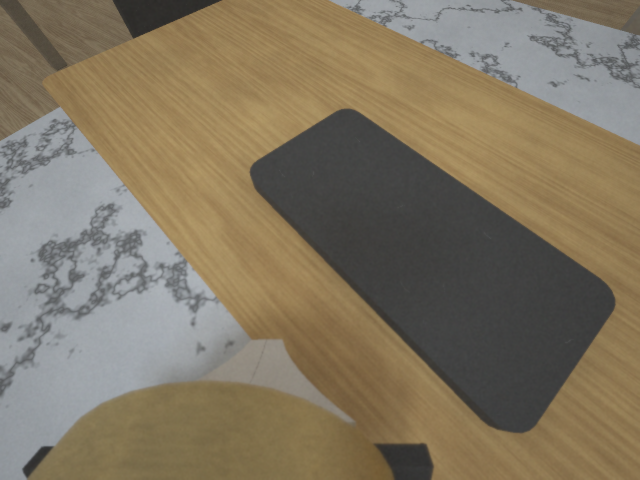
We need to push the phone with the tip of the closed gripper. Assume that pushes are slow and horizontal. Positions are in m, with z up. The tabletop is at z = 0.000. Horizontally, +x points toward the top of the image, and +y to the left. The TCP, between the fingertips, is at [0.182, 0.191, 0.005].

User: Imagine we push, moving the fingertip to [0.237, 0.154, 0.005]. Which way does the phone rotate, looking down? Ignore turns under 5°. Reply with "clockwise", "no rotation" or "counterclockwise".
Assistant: clockwise
